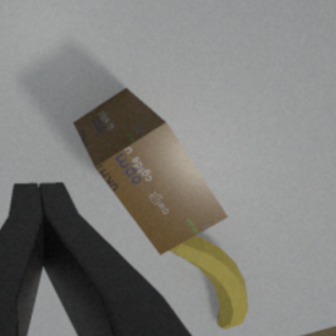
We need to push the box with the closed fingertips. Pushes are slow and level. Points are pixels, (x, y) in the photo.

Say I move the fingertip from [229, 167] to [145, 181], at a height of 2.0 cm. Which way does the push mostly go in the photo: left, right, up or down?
left

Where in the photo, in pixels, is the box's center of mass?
[141, 164]

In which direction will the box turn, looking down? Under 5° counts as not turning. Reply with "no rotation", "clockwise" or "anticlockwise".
clockwise
